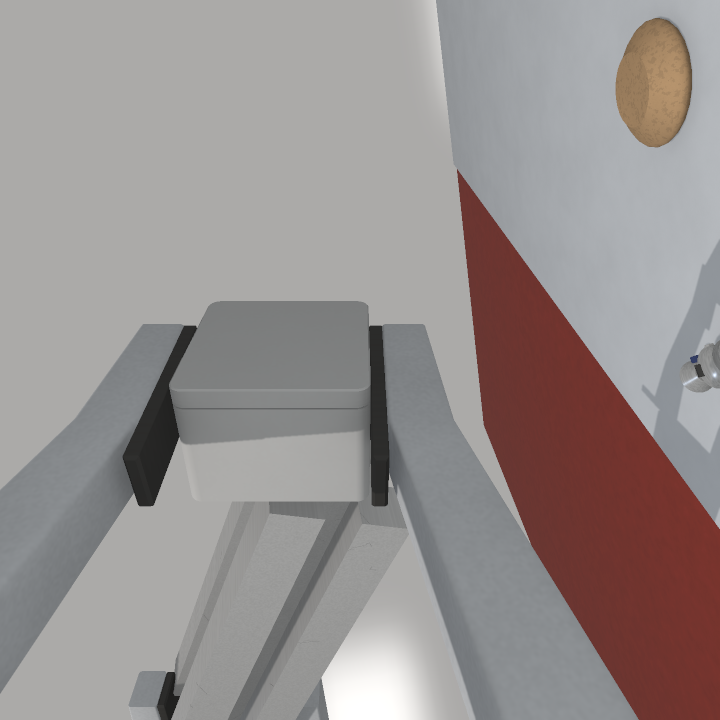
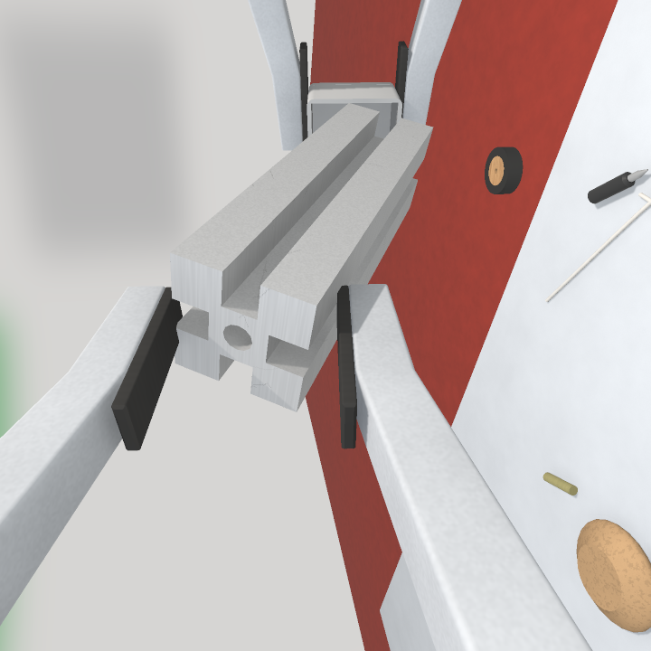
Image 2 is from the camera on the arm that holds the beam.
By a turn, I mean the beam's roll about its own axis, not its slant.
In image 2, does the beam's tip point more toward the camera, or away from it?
Away

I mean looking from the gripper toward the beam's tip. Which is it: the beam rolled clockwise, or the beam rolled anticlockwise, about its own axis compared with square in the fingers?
Clockwise

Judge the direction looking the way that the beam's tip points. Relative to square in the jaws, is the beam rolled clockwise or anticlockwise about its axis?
Clockwise

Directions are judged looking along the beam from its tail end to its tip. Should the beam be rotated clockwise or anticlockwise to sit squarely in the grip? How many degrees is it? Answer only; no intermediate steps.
Anticlockwise, 10 deg

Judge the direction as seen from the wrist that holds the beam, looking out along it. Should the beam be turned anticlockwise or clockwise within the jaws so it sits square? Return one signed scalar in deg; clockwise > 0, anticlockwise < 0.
-10
